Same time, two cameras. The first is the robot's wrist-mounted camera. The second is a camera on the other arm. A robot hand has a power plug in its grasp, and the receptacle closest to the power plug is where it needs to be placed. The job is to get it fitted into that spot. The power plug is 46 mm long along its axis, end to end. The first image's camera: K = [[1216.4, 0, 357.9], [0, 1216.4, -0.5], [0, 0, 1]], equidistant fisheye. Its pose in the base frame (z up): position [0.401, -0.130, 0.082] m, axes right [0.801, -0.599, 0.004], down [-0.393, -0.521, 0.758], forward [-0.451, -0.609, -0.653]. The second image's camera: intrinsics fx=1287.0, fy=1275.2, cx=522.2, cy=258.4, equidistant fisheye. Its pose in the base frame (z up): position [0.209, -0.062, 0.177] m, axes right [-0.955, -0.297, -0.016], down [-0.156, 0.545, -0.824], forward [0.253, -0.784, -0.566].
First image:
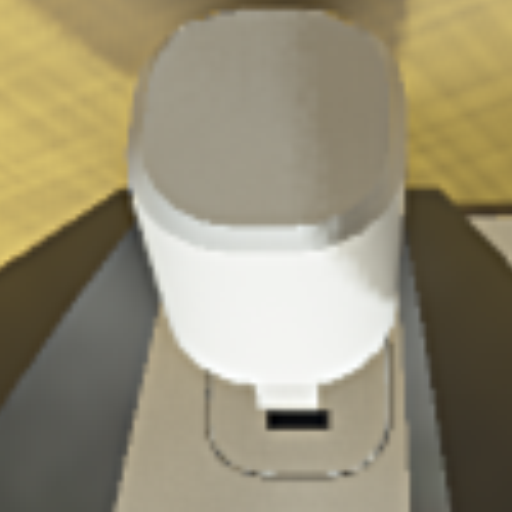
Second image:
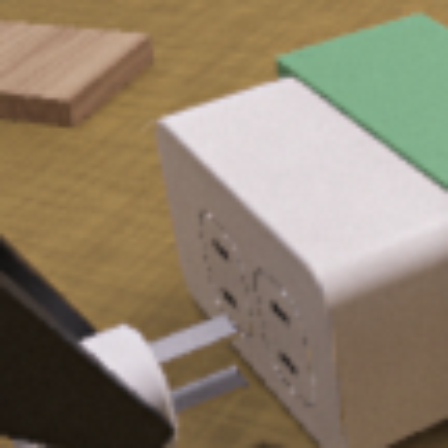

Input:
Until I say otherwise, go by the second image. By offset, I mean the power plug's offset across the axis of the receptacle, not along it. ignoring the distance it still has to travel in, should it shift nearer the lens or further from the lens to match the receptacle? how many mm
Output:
further from the lens, 1 mm
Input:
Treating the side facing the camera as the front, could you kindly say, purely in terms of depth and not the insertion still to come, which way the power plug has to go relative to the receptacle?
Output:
Toward the back
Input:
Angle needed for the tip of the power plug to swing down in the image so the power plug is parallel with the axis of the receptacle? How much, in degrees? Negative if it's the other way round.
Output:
-0.4
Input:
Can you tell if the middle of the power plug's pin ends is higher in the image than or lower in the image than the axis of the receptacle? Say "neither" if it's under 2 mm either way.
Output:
neither
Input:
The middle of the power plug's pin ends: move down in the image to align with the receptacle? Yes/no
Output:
Yes
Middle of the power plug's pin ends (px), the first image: (290, 349)
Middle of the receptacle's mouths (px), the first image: (298, 371)
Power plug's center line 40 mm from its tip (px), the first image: (270, 154)
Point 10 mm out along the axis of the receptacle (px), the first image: (294, 336)
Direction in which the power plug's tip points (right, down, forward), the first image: [0.00, 0.65, 0.76]
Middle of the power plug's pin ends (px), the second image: (237, 351)
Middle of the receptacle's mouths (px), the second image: (284, 338)
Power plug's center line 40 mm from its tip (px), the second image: (46, 429)
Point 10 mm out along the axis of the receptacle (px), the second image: (239, 357)
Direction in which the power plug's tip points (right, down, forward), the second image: [0.81, -0.34, 0.48]
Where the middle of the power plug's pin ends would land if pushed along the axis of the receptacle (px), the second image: (284, 332)
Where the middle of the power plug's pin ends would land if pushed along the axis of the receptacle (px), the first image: (294, 384)
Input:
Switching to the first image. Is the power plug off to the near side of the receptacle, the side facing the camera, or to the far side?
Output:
near
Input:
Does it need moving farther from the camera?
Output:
Yes.
